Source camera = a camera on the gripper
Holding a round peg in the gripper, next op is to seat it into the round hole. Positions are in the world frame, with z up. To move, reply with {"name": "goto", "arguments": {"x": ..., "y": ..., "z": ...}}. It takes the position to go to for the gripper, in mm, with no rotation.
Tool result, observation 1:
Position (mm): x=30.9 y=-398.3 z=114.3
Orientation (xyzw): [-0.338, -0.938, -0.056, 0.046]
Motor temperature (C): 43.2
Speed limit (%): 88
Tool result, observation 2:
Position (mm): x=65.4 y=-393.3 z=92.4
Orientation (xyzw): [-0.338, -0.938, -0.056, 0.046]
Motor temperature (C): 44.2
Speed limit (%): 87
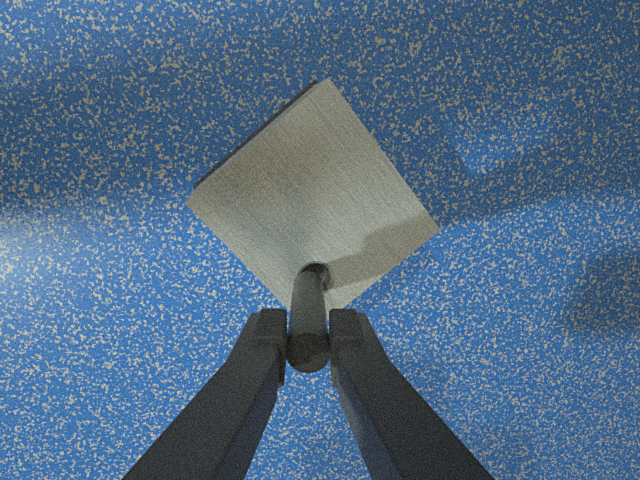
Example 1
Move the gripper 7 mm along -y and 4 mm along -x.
{"name": "goto", "arguments": {"x": 61.4, "y": -400.3, "z": 92.4}}
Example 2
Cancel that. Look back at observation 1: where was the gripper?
x=30.9 y=-398.3 z=114.3
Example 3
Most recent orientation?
[-0.338, -0.938, -0.056, 0.046]
